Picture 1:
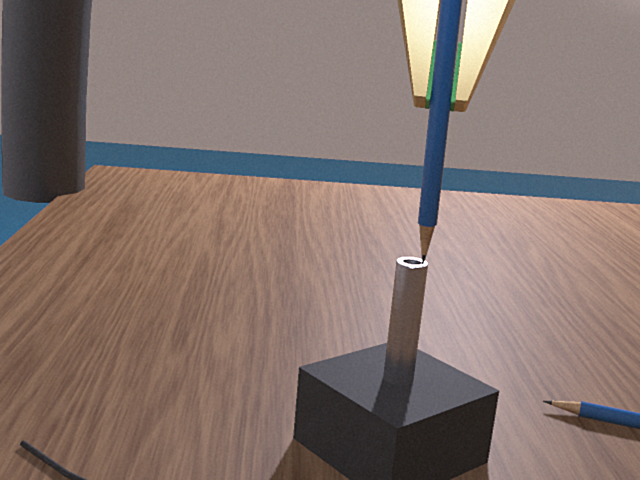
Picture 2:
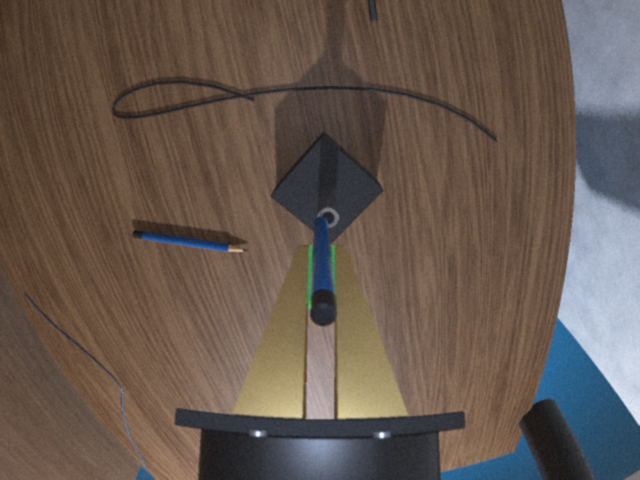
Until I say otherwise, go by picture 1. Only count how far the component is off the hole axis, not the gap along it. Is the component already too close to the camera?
Yes
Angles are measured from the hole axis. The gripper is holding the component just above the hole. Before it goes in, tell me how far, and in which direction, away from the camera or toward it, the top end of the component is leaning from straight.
6.1 degrees, toward the camera
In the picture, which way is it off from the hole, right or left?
right
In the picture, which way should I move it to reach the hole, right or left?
left
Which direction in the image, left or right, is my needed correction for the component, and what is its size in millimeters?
Left, 4.1 mm
